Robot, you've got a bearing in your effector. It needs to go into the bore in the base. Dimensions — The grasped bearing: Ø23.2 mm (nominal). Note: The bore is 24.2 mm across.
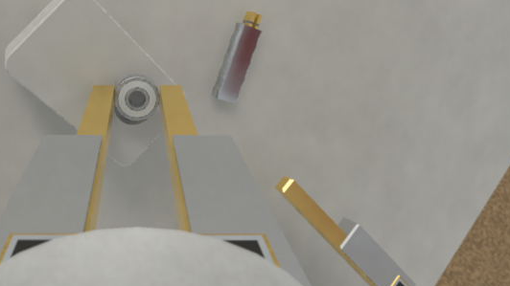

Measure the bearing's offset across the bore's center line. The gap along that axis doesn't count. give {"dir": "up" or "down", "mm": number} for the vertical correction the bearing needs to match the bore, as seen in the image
{"dir": "down", "mm": 7}
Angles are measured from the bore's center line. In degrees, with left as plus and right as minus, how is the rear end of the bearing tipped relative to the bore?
+20.1°
